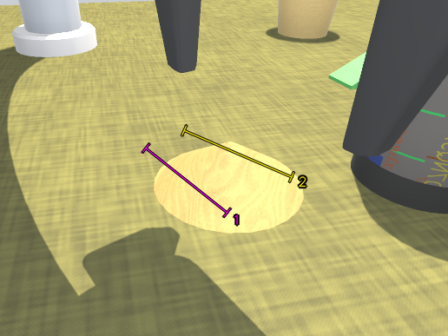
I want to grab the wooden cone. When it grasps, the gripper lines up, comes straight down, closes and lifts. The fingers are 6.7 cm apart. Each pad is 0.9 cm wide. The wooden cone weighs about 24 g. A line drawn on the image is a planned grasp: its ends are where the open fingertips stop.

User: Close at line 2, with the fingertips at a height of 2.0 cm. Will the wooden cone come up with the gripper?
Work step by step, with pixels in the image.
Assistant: Open fingertips: [184, 130] and [291, 177]
Way in: clear.
The fingers overlap it by 0.4 cm from their tips.
They meet a corner or a slope.
That's too steep for friction to hold.
Answer: No.
